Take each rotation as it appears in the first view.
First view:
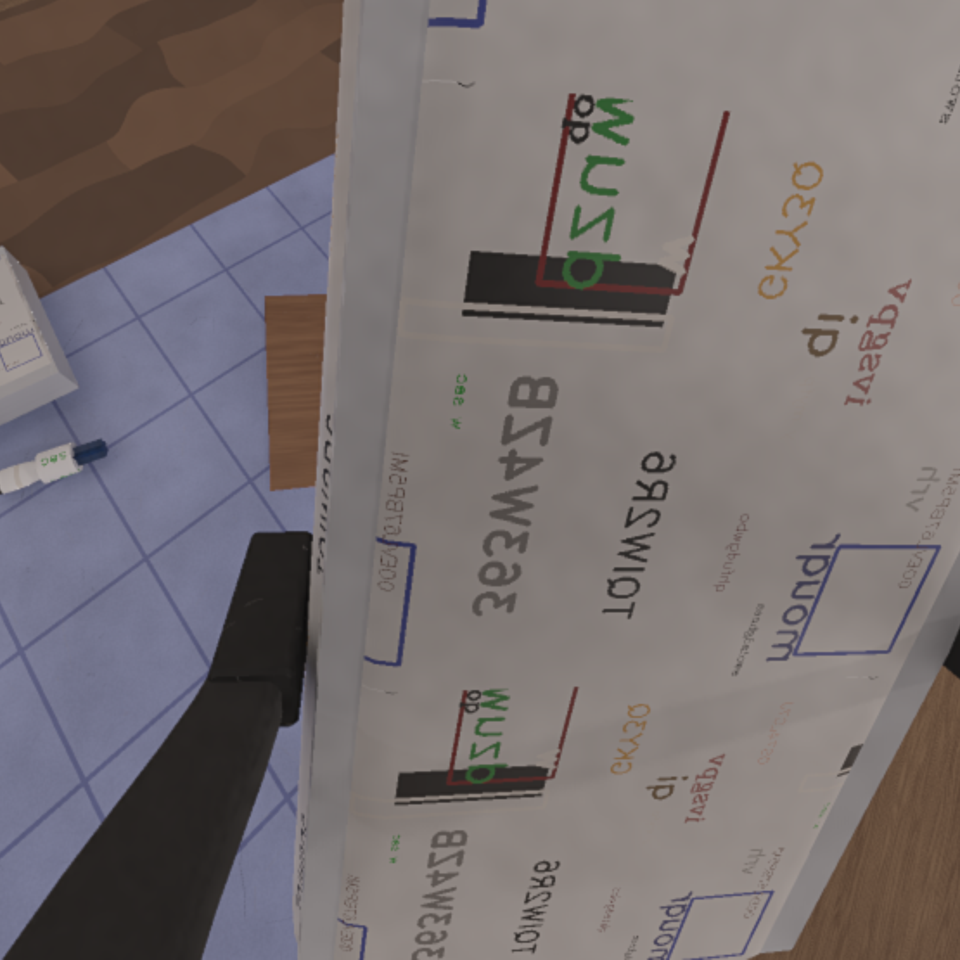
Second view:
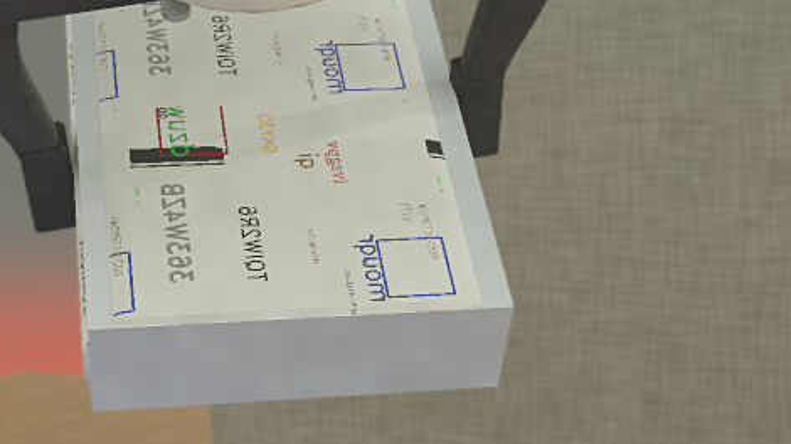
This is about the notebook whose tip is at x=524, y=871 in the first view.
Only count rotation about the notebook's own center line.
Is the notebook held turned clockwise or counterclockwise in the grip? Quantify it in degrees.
Counterclockwise, 5.0 deg
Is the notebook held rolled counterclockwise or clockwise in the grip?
Counterclockwise
